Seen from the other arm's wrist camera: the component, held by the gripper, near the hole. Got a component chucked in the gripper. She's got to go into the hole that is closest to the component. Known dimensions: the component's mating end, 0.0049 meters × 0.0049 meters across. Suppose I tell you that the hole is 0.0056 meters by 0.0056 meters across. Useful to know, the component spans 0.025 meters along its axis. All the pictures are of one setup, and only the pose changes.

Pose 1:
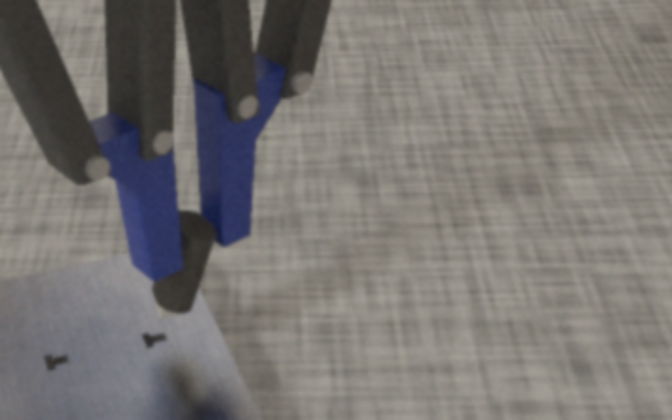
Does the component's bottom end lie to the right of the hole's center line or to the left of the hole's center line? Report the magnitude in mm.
Right, 3.3 mm
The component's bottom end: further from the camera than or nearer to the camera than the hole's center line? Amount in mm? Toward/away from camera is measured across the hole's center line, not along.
Nearer, 0.4 mm
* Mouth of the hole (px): [155, 338]

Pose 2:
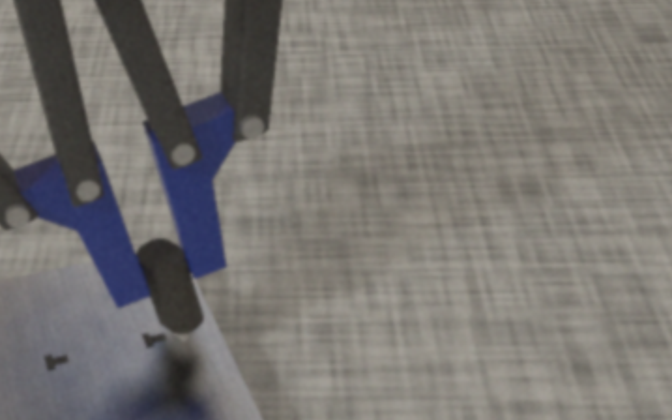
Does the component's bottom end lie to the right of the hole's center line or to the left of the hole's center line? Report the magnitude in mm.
Right, 7.5 mm
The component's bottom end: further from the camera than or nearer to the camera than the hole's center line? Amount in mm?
Further, 0.8 mm
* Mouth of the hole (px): [155, 338]

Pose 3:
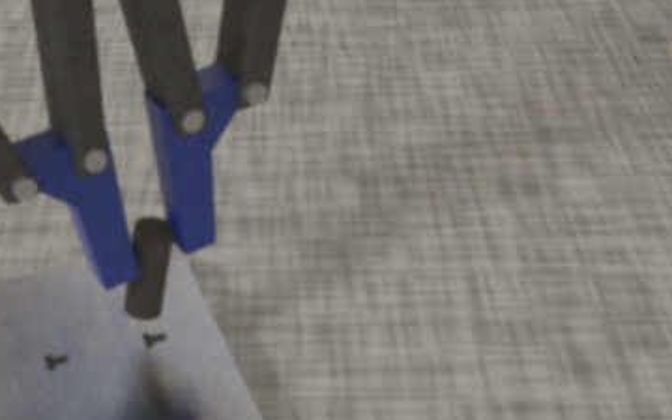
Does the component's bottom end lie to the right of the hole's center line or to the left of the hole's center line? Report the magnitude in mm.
Left, 2.9 mm
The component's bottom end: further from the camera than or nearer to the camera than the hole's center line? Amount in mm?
Nearer, 0.4 mm
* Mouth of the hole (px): [155, 338]

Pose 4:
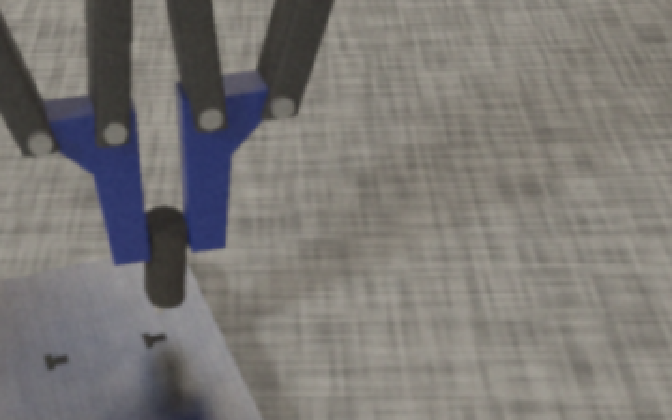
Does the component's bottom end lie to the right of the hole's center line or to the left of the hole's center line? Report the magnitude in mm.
Right, 2.9 mm
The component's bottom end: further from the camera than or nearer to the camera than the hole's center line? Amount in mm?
Further, 3.9 mm
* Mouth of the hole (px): [155, 338]

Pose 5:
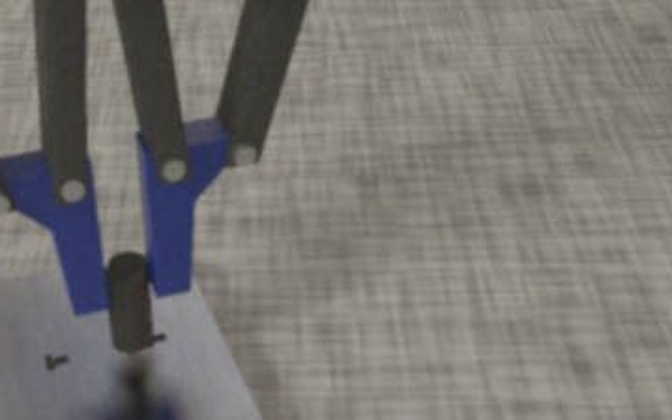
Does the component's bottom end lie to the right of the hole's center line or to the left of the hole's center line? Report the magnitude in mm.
Left, 5.2 mm
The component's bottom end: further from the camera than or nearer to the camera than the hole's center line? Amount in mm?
Nearer, 3.9 mm
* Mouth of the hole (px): [155, 338]

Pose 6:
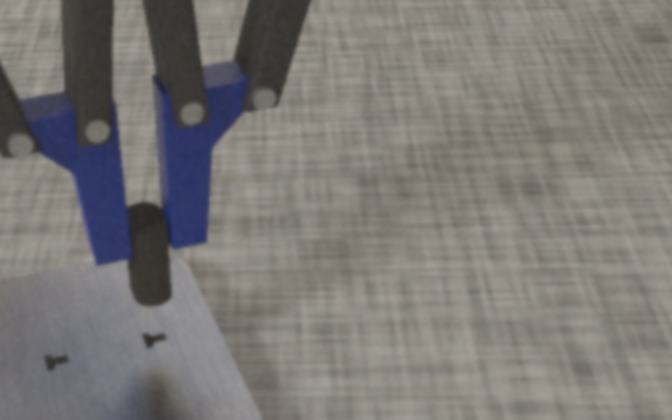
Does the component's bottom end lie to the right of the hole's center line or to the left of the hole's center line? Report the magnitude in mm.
0.0 mm
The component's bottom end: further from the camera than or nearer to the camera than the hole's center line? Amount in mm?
0.0 mm
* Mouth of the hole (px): [155, 338]

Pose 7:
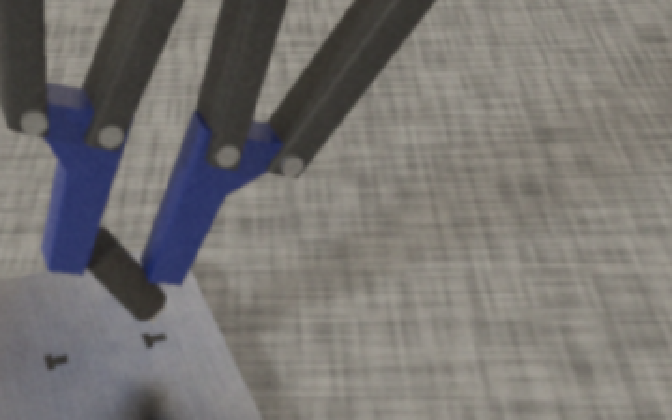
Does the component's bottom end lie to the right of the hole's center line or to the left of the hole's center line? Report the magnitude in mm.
Right, 1.1 mm
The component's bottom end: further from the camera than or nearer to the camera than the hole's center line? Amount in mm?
Nearer, 4.1 mm
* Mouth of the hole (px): [155, 338]

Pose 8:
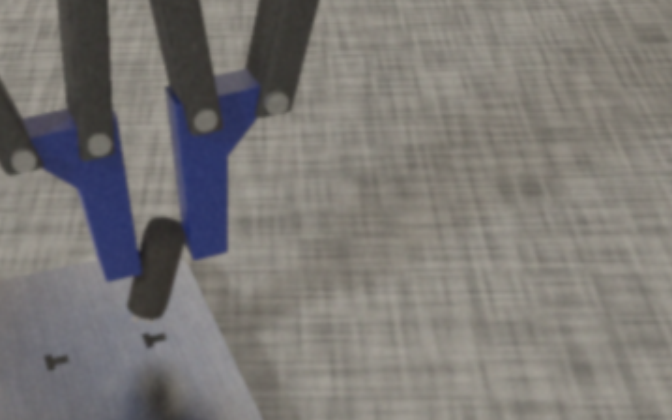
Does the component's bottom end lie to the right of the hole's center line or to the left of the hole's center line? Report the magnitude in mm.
Left, 2.1 mm
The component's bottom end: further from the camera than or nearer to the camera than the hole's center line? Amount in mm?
Nearer, 1.8 mm
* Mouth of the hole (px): [155, 338]
